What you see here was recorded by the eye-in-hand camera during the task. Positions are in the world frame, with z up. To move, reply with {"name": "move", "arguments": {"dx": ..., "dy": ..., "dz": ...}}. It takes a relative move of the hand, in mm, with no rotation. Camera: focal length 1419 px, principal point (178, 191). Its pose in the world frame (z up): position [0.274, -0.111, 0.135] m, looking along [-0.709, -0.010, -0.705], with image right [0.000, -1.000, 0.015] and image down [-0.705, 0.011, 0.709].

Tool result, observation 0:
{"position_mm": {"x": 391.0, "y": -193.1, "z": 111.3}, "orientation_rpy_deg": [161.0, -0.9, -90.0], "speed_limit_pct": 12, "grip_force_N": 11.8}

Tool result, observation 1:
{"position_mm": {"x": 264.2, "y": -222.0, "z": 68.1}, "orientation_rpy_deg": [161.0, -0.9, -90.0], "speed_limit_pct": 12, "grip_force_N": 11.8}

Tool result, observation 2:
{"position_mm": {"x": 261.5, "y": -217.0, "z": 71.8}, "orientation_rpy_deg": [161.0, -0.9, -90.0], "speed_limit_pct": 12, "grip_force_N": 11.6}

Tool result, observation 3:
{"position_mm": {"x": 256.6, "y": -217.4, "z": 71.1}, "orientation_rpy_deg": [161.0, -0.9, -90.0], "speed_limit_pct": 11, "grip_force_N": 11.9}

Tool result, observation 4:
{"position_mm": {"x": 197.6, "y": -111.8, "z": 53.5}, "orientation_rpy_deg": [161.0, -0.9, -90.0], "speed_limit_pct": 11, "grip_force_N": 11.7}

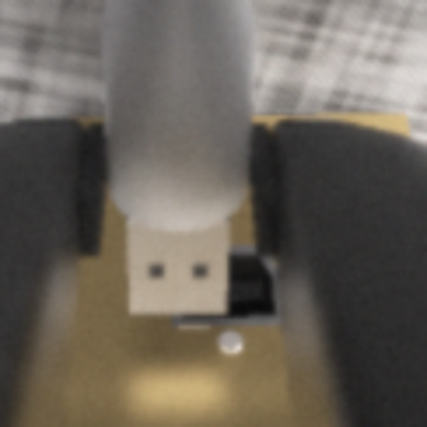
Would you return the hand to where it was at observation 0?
{"name": "move", "arguments": {"dx": 193.4, "dy": -81.3, "dz": 57.8}}
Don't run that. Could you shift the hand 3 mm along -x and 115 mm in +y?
{"name": "move", "arguments": {"dx": -3.0, "dy": 115.0, "dz": 0.0}}
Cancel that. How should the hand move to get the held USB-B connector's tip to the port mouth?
{"name": "move", "arguments": {"dx": -4.4, "dy": -4.5, "dz": -3.2}}
